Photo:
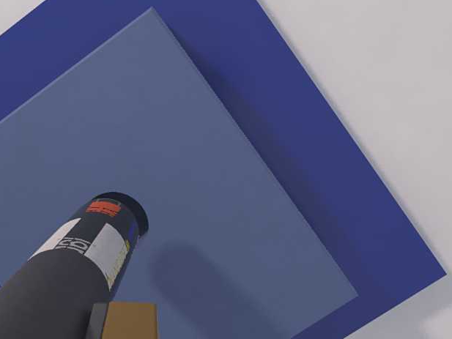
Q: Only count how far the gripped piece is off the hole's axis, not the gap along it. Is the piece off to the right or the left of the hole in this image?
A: The right
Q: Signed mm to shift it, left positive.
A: 1.2 mm
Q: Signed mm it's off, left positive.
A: -1.2 mm
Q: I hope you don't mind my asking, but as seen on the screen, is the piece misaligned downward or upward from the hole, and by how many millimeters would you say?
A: Upward, 4.3 mm
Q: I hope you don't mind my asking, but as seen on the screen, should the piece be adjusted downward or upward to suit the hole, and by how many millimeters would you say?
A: Downward, 4.3 mm
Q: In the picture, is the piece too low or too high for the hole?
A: It's too high in the picture.
